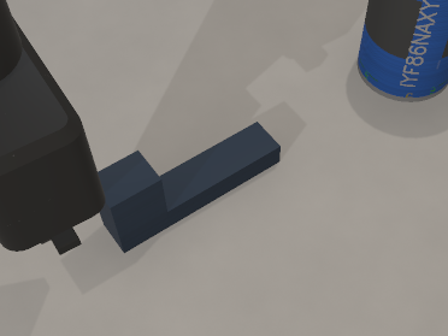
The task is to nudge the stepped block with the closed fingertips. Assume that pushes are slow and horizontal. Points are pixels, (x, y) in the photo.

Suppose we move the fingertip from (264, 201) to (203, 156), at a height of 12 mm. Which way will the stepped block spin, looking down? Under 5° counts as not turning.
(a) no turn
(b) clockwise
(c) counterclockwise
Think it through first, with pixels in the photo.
In the photo, it goes mostly left.
The center of mass is at (171, 188). Projected to the push's height, it's at (172, 194).
The push's line passes above the center of mass.
Pushing left, above the center of mass, turns it counterclockwise.
Answer: c
